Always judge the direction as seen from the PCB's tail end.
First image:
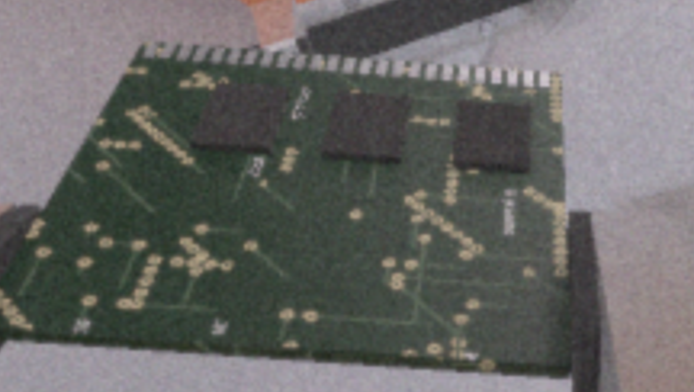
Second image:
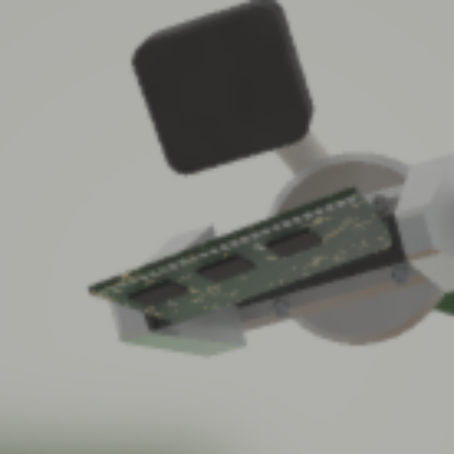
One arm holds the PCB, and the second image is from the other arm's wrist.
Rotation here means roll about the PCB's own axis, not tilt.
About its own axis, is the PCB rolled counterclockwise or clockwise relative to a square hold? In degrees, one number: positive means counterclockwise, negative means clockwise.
-4
